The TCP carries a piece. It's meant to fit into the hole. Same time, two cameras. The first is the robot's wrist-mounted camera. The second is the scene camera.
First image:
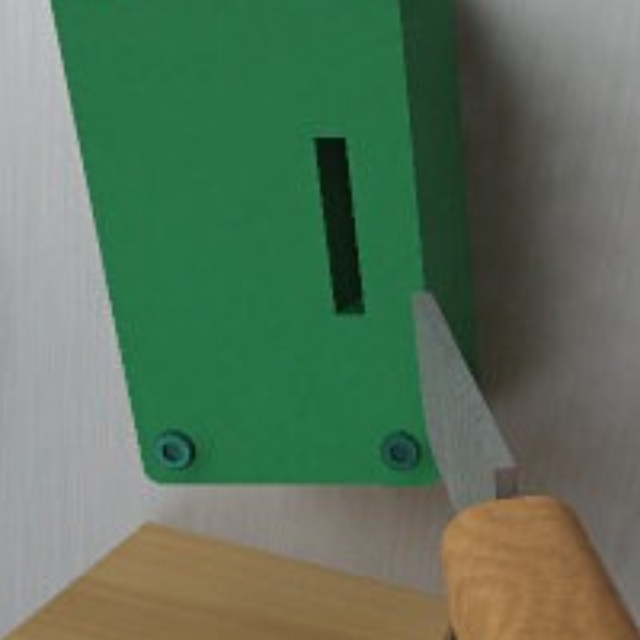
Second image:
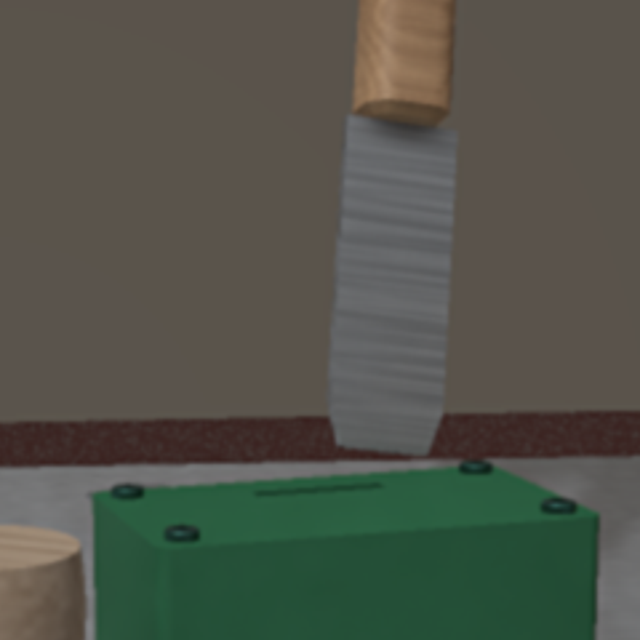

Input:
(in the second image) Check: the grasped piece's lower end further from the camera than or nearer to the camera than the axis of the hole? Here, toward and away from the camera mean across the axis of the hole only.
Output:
Further
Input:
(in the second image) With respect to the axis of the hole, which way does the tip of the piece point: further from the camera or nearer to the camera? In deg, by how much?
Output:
21° nearer
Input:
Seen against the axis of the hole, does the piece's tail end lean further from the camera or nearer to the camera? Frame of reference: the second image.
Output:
Further
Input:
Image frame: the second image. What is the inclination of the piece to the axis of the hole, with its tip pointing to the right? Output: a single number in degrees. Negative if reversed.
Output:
-3
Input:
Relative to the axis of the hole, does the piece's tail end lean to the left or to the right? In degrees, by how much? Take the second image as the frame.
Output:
3° right
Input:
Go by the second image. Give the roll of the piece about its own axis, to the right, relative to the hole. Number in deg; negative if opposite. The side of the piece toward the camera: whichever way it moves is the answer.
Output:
0
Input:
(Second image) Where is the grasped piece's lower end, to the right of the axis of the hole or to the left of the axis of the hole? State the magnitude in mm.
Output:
11.1 mm right
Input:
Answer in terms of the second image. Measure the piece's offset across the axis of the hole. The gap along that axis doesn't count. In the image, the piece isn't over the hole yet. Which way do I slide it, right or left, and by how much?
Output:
Left, 11.1 mm
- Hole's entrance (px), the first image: (340, 228)
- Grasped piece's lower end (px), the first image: (421, 349)
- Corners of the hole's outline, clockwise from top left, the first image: (313, 137), (345, 137), (365, 315), (335, 314)
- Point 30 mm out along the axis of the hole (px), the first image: (274, 256)
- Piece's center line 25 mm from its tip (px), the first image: (451, 421)
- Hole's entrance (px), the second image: (318, 489)
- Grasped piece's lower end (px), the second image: (382, 451)
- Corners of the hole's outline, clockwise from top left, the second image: (250, 491), (377, 482), (386, 487), (258, 496)
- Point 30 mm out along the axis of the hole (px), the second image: (318, 318)
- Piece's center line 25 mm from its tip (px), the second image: (390, 314)
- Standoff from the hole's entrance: 3.9 mm
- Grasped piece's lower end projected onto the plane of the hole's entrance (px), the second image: (382, 472)
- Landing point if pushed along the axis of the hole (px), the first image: (426, 344)
